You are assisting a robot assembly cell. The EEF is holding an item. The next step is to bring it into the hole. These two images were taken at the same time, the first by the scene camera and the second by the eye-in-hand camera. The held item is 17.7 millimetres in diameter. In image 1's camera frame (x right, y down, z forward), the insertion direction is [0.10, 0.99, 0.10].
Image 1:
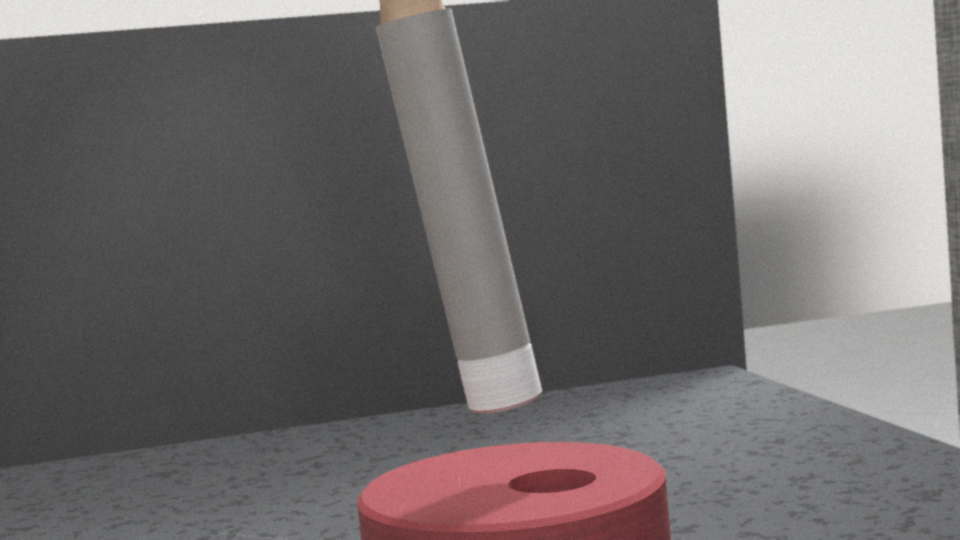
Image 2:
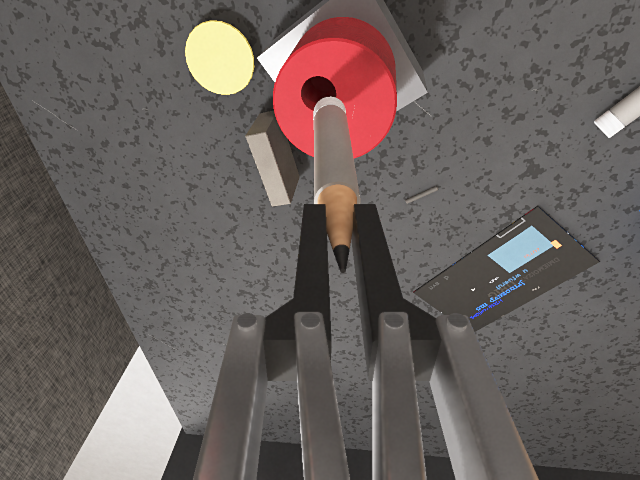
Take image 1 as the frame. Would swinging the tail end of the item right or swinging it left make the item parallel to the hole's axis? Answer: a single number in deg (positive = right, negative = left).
8
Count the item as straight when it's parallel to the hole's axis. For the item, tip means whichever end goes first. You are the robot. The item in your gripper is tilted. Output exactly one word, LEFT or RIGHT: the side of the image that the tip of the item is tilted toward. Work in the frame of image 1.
RIGHT
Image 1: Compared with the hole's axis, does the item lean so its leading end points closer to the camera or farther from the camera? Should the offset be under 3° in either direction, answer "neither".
neither
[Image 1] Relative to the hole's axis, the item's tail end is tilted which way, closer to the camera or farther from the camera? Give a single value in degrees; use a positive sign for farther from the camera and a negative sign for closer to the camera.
-1
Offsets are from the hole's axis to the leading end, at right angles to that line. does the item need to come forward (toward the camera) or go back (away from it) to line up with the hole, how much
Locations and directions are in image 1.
forward, 1.4 mm
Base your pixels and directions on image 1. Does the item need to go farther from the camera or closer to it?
Closer to the camera, by 1.4 mm.
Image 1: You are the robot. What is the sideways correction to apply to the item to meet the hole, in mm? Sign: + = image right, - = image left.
+9.0 mm
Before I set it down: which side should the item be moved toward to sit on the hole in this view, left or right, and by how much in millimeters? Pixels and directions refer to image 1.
Right, 9.0 millimeters
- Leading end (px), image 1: [506, 402]
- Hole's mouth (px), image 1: [552, 480]
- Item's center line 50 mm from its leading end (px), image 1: [456, 196]
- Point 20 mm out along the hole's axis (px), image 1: [544, 397]
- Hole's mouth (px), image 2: [318, 94]
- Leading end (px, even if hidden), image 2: [329, 112]
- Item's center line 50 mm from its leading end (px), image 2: [333, 152]
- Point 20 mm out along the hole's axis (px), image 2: [313, 106]
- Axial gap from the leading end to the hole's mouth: 19.4 mm
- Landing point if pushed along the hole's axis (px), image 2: [333, 99]
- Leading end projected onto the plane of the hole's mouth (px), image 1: [513, 482]
